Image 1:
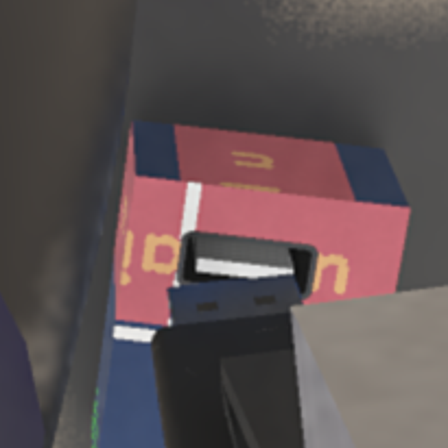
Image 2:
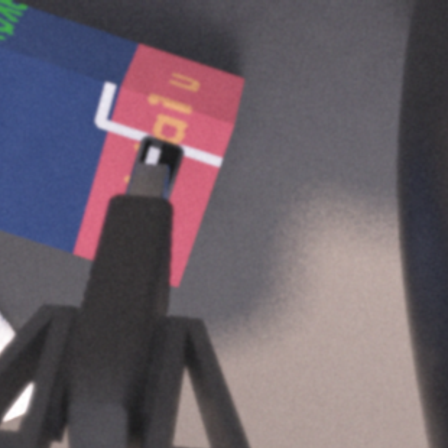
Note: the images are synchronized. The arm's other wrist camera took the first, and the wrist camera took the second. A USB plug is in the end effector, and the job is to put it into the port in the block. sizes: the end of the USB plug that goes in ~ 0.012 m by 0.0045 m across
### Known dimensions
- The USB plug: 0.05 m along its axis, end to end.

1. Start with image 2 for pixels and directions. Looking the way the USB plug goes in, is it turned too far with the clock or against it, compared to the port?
Against it

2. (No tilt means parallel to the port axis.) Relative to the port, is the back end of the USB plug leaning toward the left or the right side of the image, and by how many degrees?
Toward the right side, 3 degrees

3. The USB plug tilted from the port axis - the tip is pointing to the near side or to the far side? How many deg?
near side, 2 degrees

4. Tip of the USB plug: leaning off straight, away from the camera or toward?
Toward

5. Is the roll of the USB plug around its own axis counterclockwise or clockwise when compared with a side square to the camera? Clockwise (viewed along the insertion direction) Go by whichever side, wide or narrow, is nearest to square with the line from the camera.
counterclockwise

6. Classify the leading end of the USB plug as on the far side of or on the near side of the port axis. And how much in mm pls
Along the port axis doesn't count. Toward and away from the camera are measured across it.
near side, 2 mm

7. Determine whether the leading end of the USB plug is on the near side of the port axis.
yes
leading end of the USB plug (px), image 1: x=231, y=300
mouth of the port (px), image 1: x=246, y=265
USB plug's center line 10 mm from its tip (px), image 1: x=244, y=346
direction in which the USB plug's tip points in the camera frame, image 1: [0.05, -0.23, 0.97]
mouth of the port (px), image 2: x=151, y=182
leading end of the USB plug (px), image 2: x=150, y=202
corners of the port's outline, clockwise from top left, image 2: x=145, y=138, x=181, y=149, x=156, y=225, x=122, y=214
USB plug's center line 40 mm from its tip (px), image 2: x=110, y=388
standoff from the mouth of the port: 10 mm
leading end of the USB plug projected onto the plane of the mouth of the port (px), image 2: x=160, y=169
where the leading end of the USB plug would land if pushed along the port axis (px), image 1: x=224, y=256
